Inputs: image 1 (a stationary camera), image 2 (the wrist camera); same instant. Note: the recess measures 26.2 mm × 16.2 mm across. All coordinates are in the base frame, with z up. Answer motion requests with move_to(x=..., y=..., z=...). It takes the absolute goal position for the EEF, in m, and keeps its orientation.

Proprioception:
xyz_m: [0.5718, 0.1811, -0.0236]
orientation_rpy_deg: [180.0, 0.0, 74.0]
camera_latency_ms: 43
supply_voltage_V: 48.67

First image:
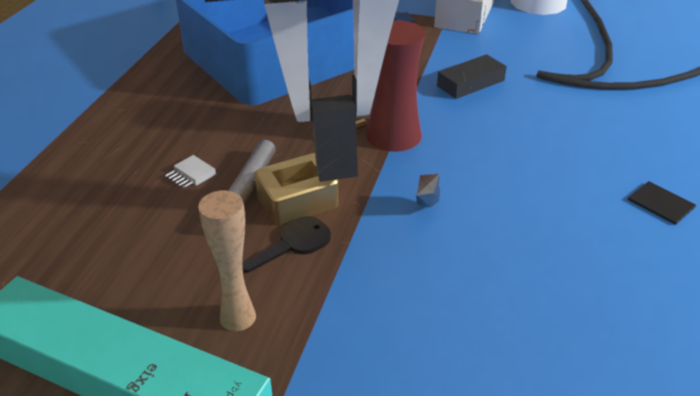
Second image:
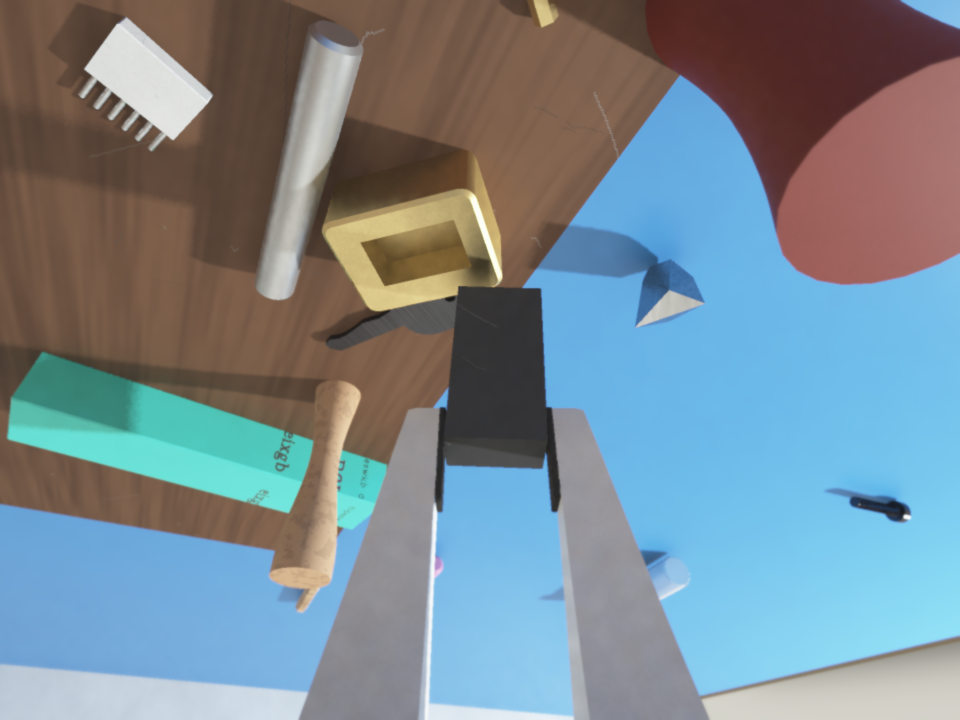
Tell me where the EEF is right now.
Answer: [0.5718, 0.1811, -0.0236]

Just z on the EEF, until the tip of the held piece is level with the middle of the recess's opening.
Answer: move_to(x=0.5718, y=0.1811, z=-0.0301)

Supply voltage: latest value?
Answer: 48.67 V
